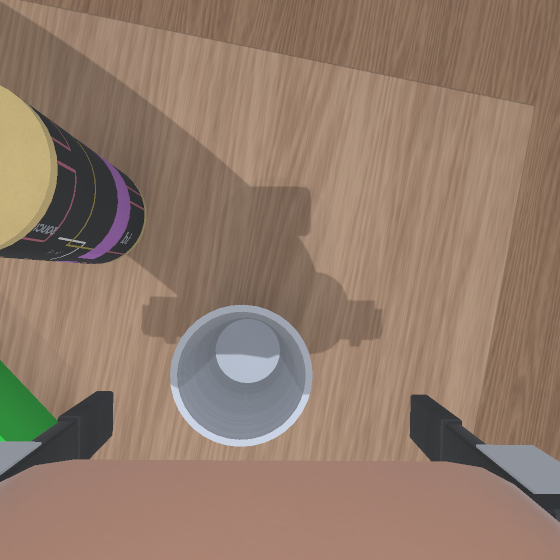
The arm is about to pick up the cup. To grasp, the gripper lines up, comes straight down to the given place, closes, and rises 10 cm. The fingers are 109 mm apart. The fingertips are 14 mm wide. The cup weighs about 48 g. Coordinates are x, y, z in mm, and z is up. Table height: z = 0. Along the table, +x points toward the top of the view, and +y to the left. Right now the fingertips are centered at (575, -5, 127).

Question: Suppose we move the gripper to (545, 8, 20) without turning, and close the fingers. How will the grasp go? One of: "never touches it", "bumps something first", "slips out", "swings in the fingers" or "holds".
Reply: slips out
